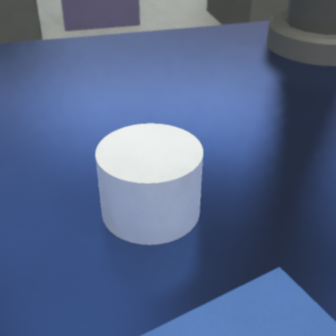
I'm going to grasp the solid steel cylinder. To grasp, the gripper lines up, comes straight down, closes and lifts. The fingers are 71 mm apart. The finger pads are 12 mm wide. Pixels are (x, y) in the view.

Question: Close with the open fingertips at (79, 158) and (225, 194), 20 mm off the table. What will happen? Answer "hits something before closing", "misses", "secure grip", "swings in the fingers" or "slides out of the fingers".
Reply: secure grip
